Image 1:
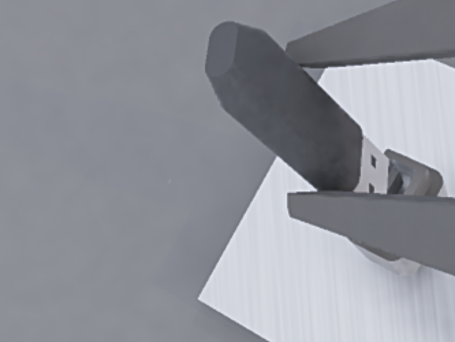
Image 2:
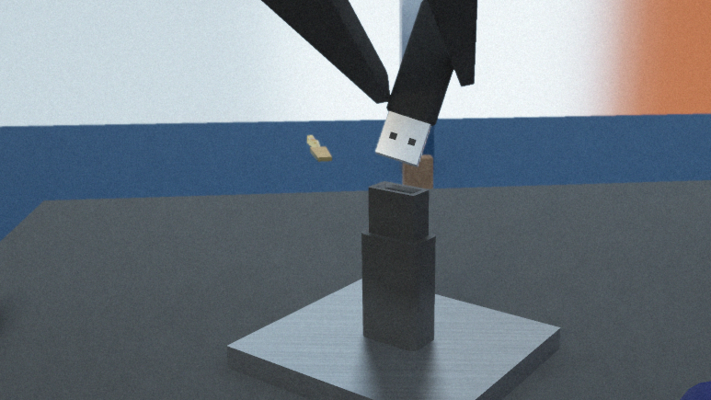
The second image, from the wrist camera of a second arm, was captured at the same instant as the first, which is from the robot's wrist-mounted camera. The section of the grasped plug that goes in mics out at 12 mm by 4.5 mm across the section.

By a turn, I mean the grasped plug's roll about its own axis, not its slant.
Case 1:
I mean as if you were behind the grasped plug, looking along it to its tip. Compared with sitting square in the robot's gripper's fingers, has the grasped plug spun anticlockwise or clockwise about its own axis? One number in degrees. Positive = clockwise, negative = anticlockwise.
-9.7

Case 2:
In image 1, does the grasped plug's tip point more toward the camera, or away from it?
Away
